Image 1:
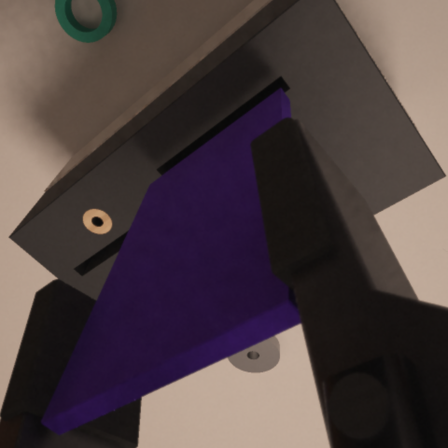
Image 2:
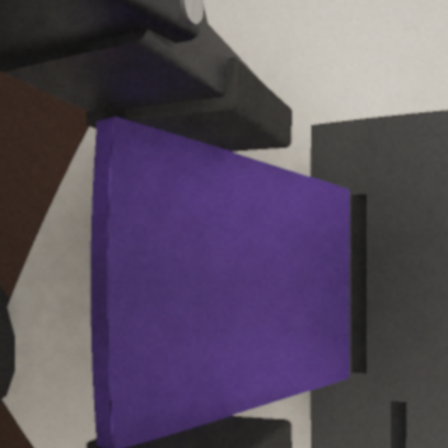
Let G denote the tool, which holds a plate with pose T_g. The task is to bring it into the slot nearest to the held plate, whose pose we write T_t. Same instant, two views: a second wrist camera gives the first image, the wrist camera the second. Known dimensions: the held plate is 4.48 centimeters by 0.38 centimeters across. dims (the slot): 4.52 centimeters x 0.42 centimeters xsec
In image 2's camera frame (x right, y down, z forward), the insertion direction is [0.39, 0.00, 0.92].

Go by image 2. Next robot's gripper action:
It's lined up and straight, so guide it straight in.
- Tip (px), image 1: [214, 144]
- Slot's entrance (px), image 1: [218, 131]
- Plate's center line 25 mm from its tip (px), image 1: [202, 191]
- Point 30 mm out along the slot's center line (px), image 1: [205, 183]
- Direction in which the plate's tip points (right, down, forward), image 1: [0.12, -0.55, 0.82]
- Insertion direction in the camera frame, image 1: [0.12, -0.56, 0.82]
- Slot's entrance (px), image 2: [358, 283]
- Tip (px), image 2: [342, 283]
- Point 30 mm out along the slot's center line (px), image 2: [299, 283]
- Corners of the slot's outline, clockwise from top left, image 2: [351, 194], [366, 193], [366, 373], [351, 372]
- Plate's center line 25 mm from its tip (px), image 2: [288, 283]
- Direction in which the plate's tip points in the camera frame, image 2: [0.39, 0.00, 0.92]
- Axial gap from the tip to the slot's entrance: 0.0092 m
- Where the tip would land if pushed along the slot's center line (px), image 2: [358, 283]
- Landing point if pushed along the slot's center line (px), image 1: [218, 131]
